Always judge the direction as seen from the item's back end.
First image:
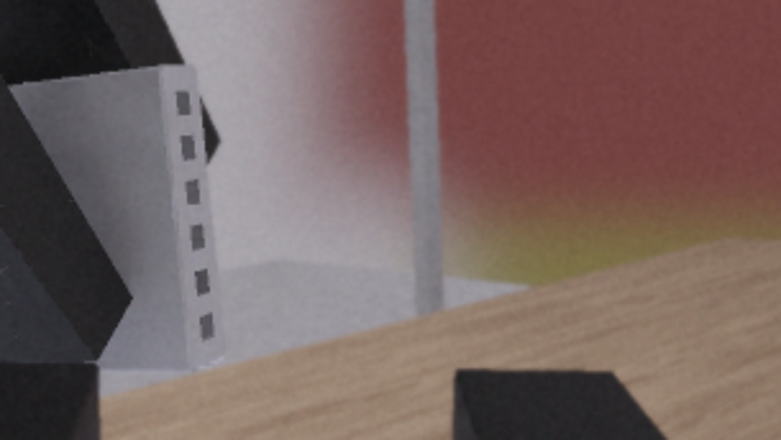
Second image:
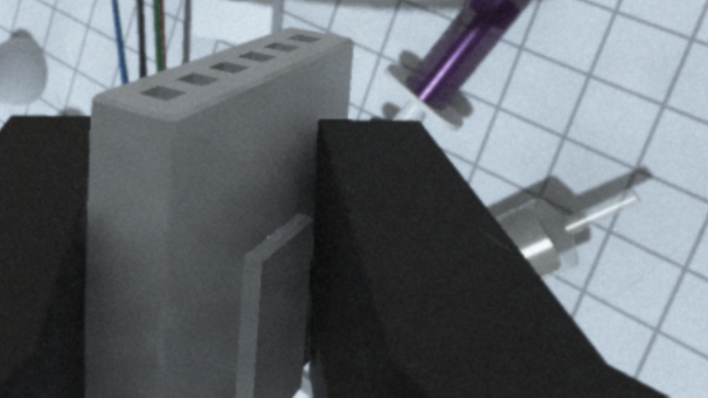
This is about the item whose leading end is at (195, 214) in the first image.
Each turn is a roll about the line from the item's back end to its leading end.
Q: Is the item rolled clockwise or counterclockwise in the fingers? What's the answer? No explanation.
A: Counterclockwise
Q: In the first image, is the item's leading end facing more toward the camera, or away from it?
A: Toward
